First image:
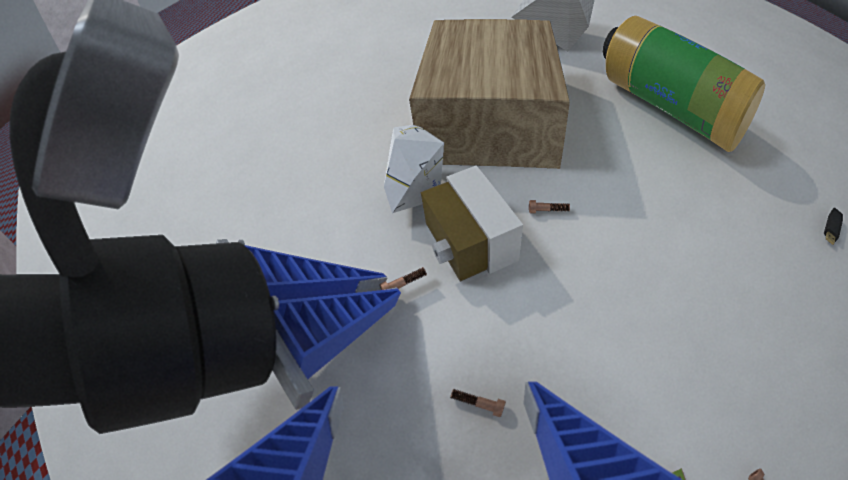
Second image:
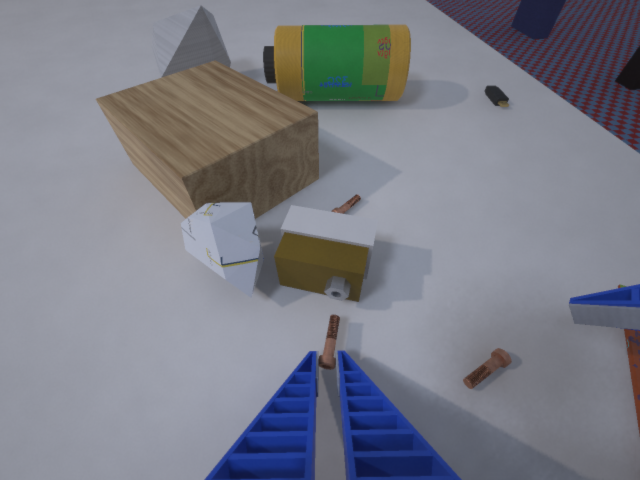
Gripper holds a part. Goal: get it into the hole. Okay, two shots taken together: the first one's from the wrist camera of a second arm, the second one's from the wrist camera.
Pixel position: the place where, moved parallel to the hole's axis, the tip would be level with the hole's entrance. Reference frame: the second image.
[338, 302]
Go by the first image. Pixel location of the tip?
[425, 271]
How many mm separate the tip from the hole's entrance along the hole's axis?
7.8 mm
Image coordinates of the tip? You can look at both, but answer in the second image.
[335, 316]
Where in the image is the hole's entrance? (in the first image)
[436, 254]
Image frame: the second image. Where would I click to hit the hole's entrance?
[336, 294]
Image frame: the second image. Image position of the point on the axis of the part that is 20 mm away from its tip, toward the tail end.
[327, 358]
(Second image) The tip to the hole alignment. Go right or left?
Left
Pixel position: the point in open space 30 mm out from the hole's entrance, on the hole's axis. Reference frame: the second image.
[321, 355]
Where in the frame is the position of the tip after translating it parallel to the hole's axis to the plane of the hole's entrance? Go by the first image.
[439, 265]
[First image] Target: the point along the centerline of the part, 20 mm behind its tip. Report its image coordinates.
[389, 287]
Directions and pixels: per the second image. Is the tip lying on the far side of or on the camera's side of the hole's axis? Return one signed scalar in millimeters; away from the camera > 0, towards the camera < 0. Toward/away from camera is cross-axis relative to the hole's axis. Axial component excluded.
7.4
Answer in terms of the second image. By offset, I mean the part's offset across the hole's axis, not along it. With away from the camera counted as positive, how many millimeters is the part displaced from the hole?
7.4 mm
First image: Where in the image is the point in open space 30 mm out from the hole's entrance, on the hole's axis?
[380, 278]
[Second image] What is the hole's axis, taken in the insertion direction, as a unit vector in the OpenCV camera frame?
[0.24, -0.75, 0.62]
